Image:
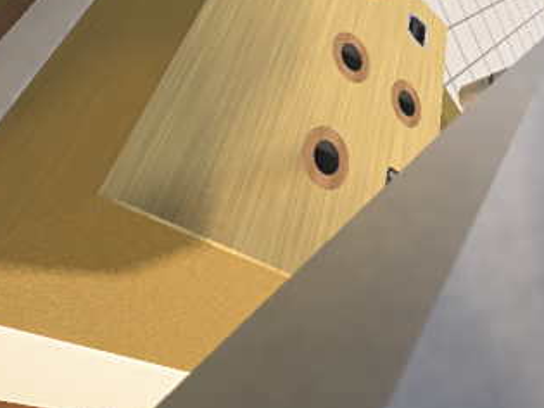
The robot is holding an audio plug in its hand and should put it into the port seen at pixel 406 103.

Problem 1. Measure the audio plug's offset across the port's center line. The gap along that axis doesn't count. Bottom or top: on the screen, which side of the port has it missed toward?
bottom

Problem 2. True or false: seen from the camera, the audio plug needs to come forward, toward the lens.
False

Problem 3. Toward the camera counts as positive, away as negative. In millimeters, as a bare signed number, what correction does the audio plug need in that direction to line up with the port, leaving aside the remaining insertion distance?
-11.3

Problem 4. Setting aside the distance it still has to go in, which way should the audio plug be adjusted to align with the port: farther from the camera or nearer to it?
Farther
